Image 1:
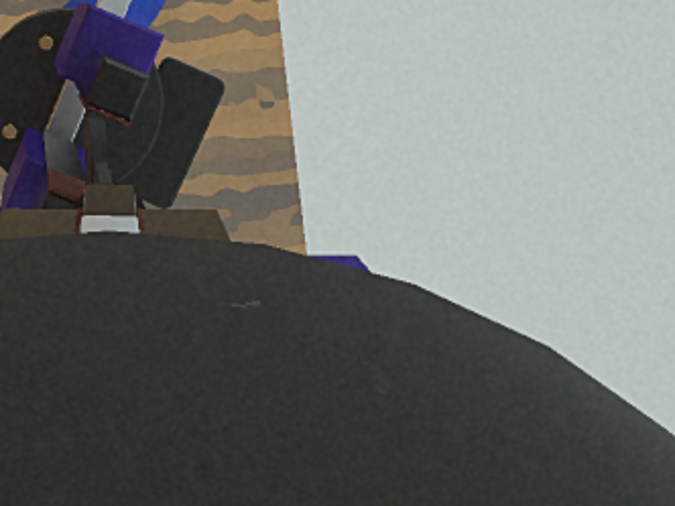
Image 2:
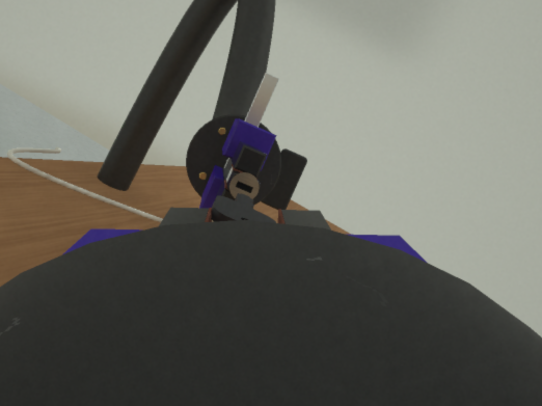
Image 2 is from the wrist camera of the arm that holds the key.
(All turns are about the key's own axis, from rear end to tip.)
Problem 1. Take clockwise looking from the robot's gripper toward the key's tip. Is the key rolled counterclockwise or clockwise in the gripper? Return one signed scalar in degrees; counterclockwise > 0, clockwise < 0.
-23
